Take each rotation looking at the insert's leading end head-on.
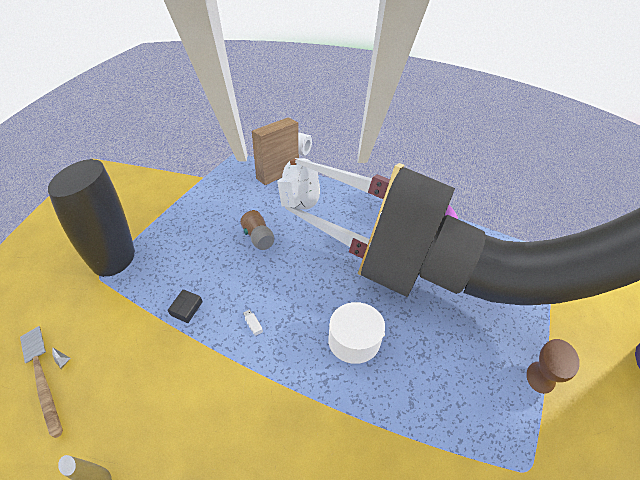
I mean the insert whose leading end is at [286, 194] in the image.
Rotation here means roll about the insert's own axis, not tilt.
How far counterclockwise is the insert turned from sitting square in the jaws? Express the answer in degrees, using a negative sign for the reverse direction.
19

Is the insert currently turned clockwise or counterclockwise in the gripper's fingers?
Counterclockwise
